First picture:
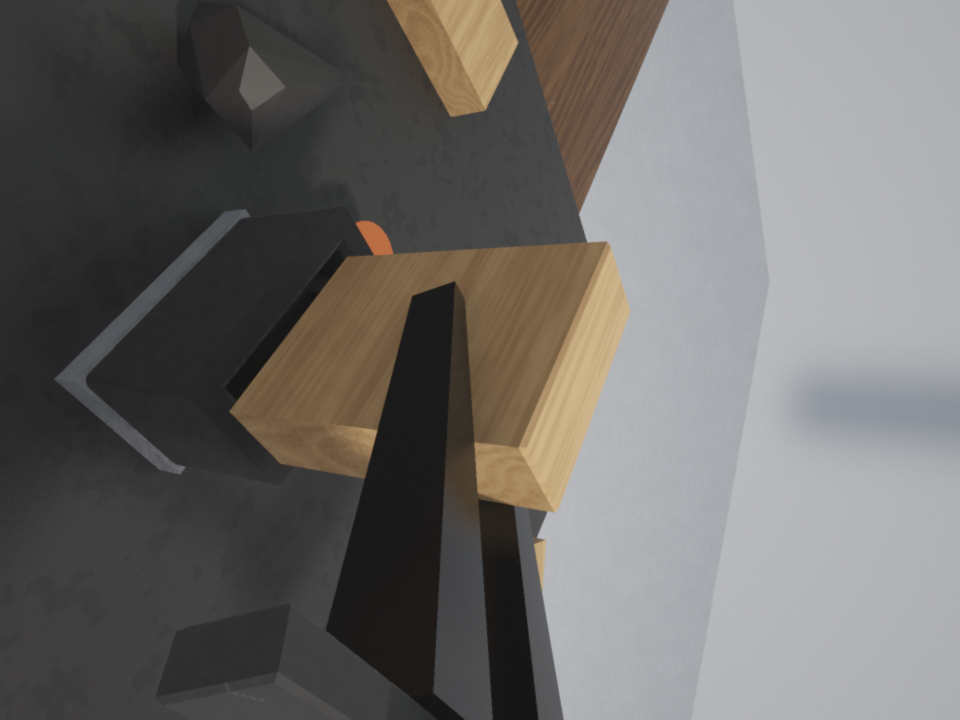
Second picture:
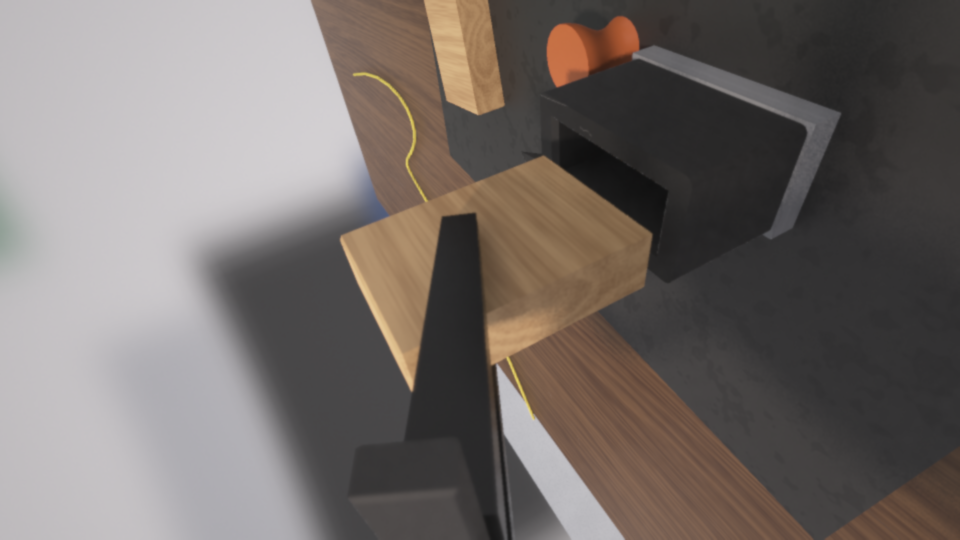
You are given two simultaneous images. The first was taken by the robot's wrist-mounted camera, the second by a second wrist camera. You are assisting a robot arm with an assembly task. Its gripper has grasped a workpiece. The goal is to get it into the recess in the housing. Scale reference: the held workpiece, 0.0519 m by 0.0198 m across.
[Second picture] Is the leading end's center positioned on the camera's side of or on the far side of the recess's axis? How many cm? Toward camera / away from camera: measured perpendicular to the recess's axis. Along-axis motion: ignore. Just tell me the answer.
camera's side, 0.39 cm
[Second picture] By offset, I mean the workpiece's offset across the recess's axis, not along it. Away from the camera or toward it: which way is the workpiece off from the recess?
toward
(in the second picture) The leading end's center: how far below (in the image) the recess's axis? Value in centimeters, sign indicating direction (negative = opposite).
0.89
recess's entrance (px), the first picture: (312, 339)
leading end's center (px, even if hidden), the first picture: (313, 354)
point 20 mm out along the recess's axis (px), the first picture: (368, 341)
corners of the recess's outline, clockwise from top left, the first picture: (342, 247), (376, 301), (278, 440), (229, 387)
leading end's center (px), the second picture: (592, 215)
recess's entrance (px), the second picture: (600, 181)
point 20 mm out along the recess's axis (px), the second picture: (549, 203)
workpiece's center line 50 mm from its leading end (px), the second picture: (450, 279)
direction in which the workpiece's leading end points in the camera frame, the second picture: [0.88, -0.40, 0.27]
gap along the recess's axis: 0.98 cm
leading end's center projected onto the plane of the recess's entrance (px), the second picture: (617, 204)
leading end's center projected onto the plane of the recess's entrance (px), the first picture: (286, 353)
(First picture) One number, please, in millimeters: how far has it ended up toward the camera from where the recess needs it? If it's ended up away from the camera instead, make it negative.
+8.8 mm
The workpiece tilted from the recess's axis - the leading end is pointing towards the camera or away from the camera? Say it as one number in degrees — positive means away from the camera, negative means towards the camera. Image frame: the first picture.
0
